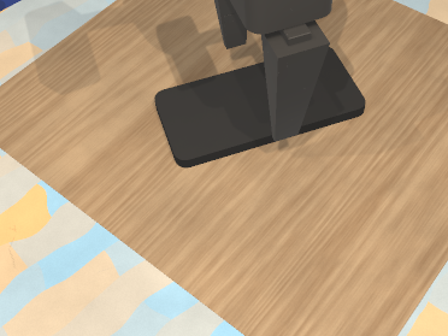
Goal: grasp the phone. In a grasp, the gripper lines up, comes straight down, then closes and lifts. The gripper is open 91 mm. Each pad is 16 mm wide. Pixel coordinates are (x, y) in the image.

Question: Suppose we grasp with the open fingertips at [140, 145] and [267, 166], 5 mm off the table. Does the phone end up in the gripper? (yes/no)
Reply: no
